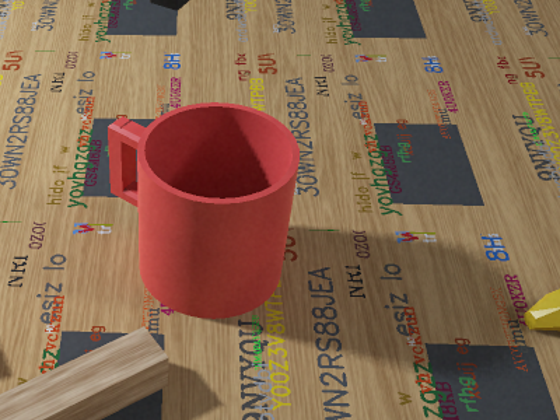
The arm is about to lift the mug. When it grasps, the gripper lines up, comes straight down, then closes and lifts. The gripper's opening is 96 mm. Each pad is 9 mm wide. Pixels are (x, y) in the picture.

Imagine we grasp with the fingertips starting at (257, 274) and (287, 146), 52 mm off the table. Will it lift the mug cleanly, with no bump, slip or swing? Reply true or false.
false
